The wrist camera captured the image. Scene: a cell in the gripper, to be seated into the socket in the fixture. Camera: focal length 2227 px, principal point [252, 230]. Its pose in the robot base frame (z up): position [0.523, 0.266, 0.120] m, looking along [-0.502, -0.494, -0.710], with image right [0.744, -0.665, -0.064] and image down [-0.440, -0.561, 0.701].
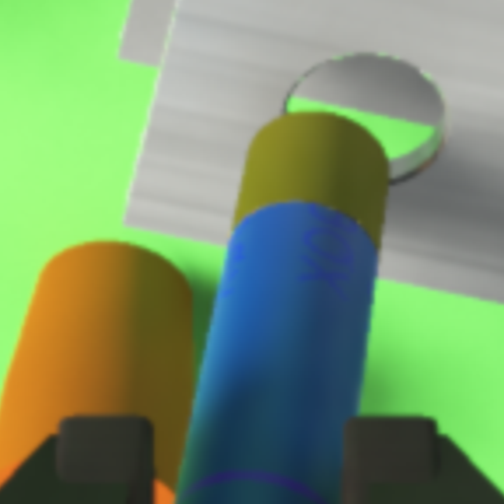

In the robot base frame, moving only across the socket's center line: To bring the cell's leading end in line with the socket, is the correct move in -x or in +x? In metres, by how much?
+x, 0.0041 m
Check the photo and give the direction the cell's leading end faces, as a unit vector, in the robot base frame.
[-0.01, -0.10, -0.99]
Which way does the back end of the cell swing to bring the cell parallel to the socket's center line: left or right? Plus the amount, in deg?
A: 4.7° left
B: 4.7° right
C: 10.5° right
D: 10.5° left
B
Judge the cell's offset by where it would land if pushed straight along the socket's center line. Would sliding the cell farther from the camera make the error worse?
Yes
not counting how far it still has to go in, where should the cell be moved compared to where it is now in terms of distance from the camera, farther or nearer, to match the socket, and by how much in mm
nearer, 2.4 mm
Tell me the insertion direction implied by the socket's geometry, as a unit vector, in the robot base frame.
[-0.07, -0.05, -1.00]
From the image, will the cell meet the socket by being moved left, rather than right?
No
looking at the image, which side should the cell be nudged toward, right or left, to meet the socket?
right
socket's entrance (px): [365, 122]
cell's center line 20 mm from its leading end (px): [286, 352]
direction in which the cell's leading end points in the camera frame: [0.13, -0.64, 0.76]
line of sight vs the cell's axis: 38.6°
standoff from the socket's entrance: 0.0020 m
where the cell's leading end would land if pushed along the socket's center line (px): [319, 147]
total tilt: 4.7°
